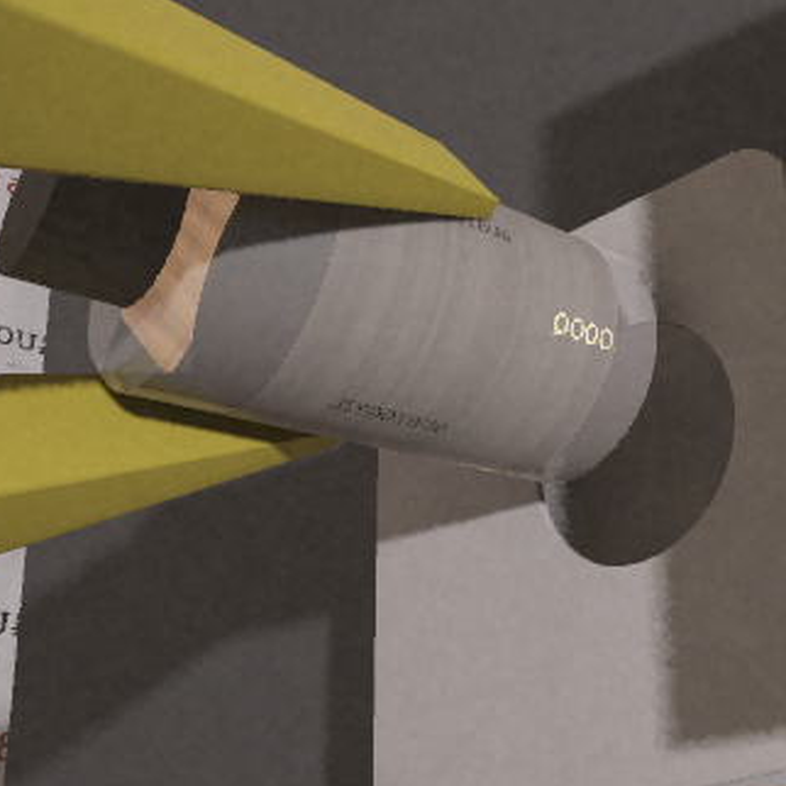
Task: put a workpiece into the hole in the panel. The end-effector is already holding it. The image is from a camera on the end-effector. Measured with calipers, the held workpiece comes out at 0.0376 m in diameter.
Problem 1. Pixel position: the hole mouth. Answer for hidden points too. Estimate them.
(630, 439)

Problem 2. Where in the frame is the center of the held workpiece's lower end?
(584, 368)

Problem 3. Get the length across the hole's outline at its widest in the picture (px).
253

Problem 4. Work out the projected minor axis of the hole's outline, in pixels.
188

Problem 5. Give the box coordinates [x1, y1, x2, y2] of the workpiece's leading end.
[520, 269, 657, 473]

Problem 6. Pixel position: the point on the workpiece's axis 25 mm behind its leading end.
(445, 324)

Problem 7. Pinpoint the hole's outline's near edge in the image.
(723, 477)

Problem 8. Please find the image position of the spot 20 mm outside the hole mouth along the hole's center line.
(539, 407)

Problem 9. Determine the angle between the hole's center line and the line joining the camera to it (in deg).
42

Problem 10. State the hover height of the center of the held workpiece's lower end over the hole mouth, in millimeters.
3.1

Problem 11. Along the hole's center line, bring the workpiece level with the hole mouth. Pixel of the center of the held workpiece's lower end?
(597, 374)

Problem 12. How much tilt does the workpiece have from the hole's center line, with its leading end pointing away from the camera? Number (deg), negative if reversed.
-10

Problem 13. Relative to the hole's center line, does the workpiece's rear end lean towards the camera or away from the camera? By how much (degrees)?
10 degrees away

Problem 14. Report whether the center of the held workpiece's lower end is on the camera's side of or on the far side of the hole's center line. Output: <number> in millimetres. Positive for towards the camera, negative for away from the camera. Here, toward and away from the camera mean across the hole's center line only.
-11.7

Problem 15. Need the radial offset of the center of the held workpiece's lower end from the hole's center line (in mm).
14.0
